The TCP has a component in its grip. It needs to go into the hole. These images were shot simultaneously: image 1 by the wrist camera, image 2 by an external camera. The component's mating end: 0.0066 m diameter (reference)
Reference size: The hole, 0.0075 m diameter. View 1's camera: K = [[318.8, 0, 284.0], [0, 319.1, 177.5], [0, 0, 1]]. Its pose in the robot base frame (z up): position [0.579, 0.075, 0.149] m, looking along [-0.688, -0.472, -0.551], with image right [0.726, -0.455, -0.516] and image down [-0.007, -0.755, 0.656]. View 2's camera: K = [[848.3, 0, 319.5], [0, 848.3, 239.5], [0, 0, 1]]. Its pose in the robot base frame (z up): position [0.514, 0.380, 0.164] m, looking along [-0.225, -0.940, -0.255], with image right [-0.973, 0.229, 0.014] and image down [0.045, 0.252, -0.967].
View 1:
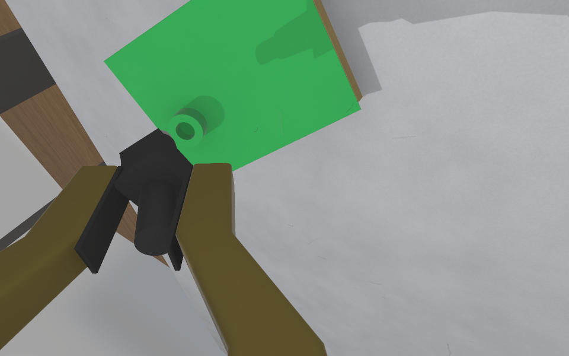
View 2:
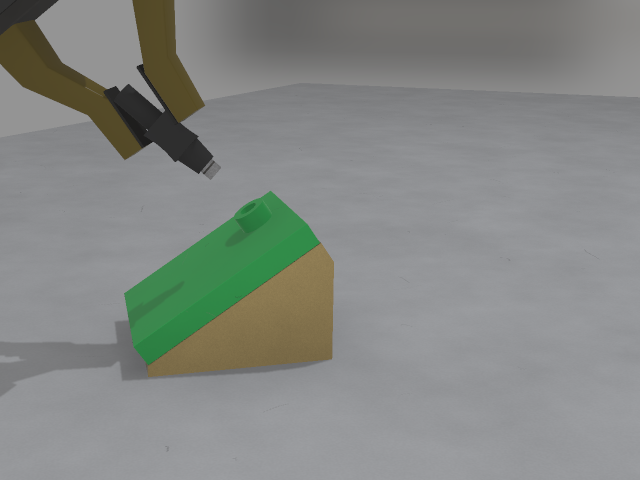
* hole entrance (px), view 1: (185, 131)
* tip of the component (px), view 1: (161, 138)
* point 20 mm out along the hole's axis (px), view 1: (167, 154)
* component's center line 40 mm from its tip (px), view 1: (157, 219)
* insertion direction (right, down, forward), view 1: [0.04, -0.53, 0.85]
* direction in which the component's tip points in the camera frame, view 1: [-0.28, -0.56, 0.78]
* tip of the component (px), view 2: (216, 173)
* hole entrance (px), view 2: (248, 208)
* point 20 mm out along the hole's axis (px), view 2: (220, 168)
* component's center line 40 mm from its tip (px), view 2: (135, 104)
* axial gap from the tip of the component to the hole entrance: 20.7 mm
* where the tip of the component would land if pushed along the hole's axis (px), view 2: (245, 215)
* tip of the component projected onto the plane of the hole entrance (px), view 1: (181, 115)

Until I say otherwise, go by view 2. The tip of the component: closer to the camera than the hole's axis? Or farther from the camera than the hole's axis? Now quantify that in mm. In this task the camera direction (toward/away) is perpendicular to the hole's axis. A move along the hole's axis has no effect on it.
closer, 5.9 mm

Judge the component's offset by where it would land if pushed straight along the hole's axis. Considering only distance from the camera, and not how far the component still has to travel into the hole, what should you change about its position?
Move it farther from the camera

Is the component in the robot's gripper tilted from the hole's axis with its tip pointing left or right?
right

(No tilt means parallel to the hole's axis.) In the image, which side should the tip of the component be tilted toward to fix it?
Left

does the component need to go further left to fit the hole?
no

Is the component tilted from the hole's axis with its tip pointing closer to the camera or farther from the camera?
closer

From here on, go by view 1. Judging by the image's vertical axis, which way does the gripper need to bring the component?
Down

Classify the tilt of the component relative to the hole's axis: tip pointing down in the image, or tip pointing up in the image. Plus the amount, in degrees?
up, 3.8°

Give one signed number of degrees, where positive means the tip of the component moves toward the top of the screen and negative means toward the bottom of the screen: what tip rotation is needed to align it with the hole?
-3.8
